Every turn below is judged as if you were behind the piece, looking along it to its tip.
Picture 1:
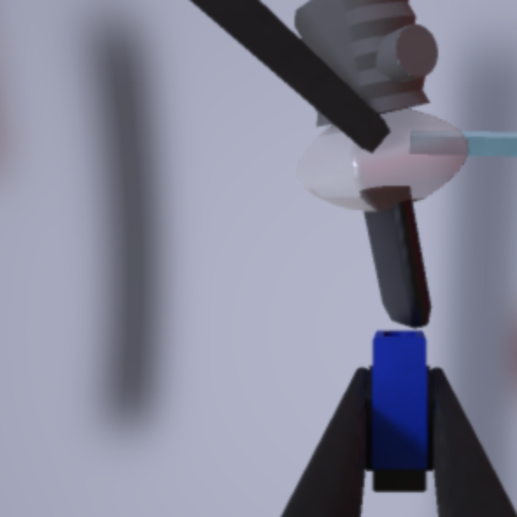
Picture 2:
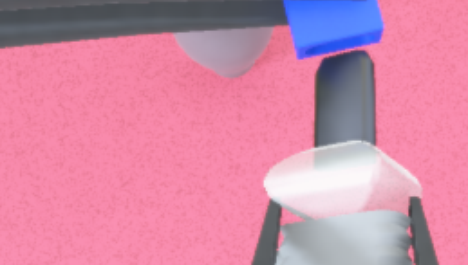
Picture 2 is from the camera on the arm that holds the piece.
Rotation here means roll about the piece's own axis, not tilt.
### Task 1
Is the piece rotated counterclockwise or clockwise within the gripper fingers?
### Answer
counterclockwise
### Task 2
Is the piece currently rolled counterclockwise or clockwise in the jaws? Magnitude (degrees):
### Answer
27 degrees counterclockwise
